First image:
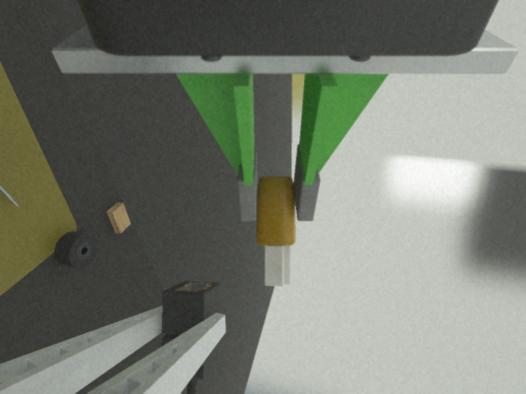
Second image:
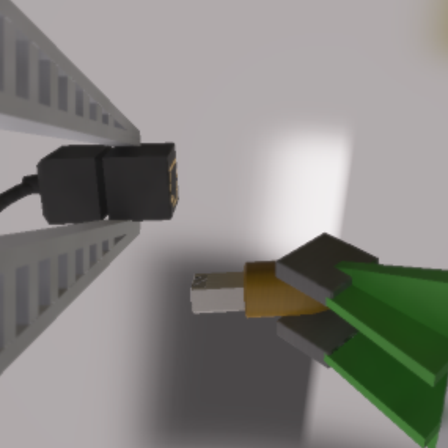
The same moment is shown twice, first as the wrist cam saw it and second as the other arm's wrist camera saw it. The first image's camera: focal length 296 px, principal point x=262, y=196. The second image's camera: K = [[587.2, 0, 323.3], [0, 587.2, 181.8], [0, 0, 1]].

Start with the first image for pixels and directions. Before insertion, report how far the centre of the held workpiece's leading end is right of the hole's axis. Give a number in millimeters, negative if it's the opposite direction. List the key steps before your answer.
Leading end at x=276, y=282, hole at x=193, y=286
Gap along the axis ≈ 3.2 mm
Pushed straight in, it lands at x=276, y=290
Its miss has a component of 83.1 px right
Scale that way ≈ 2.51 px/mm
Offset = 83.1 / 2.51 = 33.1 mm
Answer: 33.1

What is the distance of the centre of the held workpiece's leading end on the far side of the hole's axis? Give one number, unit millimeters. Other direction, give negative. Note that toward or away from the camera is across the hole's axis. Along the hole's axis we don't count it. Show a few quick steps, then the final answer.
The first image: leading end at x=276, y=282, hole at x=193, y=286
The second image: leading end at x=193, y=292, hole at x=173, y=179
Let g be the gap along the axis, d the offset away from the first image's camera, and s the offset to the right in the first image
s ≈ 33.1 mm
In the first image it looks -0.2 mm out along the axis: 0.97 g + 0.24 d - 0.03 s = -0.2
In the second image it looks 33.1 mm across the axis (down is positive): -0.54 d + 0.84 s = 33.1
Solving: g = 3.2 mm, d = -9.8 mm
Answer: -9.8

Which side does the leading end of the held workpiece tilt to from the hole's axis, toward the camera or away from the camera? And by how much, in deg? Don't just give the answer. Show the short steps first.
If it were straight, the held workpiece would be seen about 77° from end-on
It's seen about 77° from end-on
Its back end leans 77 - 77 = 0°
Answer: 0°
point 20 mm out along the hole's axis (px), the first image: x=193, y=237
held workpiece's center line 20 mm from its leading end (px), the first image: x=276, y=231
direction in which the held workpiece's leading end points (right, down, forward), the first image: [0.00, 1.00, -0.05]
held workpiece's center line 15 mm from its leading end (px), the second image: x=244, y=289
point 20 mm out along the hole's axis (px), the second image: x=247, y=177
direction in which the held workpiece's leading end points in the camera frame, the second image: [-0.99, 0.03, -0.12]
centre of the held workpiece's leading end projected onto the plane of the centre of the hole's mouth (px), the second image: x=181, y=293
